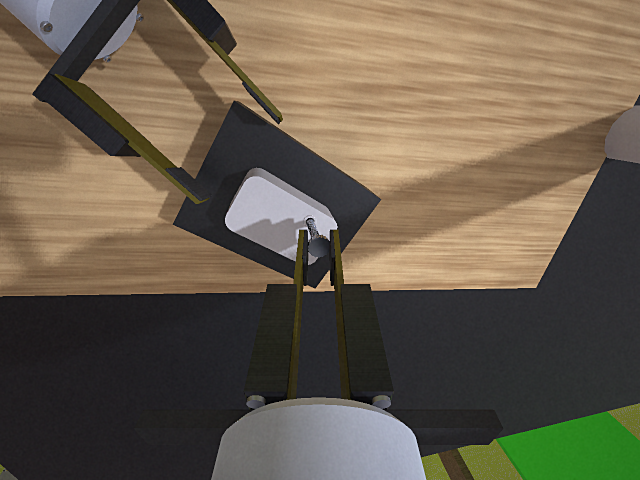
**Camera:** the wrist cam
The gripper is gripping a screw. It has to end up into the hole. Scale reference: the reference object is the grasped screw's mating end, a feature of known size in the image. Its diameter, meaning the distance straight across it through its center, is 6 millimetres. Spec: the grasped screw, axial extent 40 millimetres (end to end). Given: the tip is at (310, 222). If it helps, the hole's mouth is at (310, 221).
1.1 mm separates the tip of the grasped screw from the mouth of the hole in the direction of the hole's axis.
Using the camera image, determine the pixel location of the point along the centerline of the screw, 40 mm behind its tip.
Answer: (319, 247)
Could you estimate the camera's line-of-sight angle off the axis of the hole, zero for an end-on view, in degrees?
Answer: 24°
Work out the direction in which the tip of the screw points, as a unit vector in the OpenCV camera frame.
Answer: [-0.17, -0.43, 0.89]
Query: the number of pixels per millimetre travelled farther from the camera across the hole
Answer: 1.2
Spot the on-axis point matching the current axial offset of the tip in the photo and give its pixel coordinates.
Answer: (310, 222)
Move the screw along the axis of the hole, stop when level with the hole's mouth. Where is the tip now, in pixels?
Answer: (310, 222)
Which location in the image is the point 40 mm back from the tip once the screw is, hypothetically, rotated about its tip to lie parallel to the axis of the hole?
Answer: (319, 247)
